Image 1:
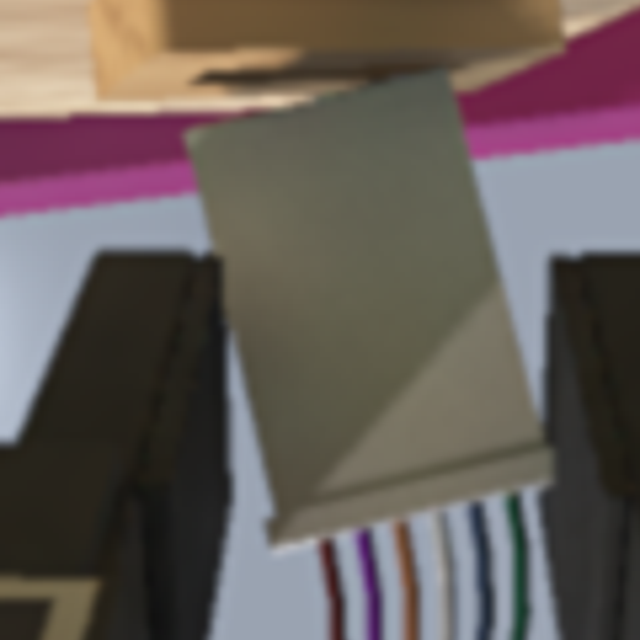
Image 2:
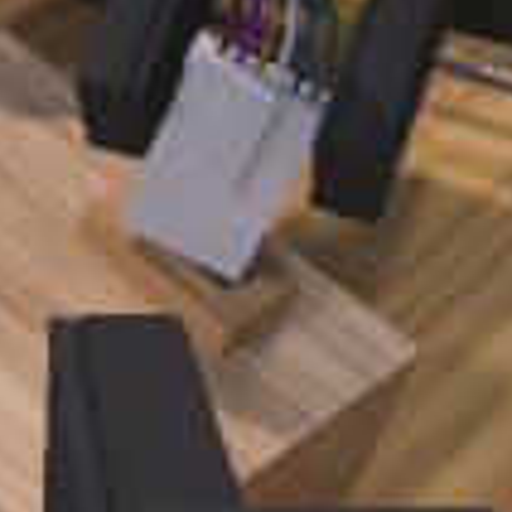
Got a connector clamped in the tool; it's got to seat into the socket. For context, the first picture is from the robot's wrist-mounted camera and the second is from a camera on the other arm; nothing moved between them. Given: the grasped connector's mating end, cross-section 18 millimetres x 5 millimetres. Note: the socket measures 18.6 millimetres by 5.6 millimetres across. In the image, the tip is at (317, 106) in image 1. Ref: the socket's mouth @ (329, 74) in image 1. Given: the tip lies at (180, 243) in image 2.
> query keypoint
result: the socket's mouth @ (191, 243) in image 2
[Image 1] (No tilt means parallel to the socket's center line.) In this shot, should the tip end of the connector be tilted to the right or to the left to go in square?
It should be tilted to the right.
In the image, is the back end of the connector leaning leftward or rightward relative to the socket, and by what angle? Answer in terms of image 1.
Rightward, 8°
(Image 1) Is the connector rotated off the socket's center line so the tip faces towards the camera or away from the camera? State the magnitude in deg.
8° away
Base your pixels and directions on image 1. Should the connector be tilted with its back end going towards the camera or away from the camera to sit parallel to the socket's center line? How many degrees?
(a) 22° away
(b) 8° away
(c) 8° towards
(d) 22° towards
b
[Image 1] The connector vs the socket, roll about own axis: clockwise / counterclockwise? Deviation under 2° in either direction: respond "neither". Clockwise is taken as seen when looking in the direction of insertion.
counterclockwise
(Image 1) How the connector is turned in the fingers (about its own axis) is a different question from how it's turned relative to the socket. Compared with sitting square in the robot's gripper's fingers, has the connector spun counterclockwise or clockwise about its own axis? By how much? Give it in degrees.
2° counterclockwise
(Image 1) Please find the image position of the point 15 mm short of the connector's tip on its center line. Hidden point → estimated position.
(369, 318)
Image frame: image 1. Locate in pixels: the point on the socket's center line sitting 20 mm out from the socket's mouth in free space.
(359, 374)
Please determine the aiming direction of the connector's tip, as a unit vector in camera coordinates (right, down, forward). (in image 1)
[-0.24, -0.96, 0.15]
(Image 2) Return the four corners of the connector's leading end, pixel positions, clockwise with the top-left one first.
(126, 204), (245, 263), (236, 284), (114, 223)
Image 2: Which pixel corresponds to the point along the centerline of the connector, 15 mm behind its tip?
(224, 158)
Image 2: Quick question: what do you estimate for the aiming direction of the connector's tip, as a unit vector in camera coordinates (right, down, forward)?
[-0.26, 0.66, 0.71]
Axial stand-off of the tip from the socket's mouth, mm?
2 mm
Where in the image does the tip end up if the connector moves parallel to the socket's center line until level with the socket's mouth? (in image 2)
(178, 252)
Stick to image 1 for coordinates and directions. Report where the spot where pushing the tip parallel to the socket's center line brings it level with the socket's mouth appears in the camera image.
(315, 82)
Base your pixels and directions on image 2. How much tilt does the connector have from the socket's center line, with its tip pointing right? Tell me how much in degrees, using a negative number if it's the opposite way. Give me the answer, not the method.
-9
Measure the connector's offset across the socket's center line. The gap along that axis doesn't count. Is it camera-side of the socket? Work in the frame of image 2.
Yes.
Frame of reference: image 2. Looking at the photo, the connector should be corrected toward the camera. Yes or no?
No
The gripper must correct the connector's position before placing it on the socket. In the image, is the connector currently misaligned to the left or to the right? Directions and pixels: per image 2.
To the left
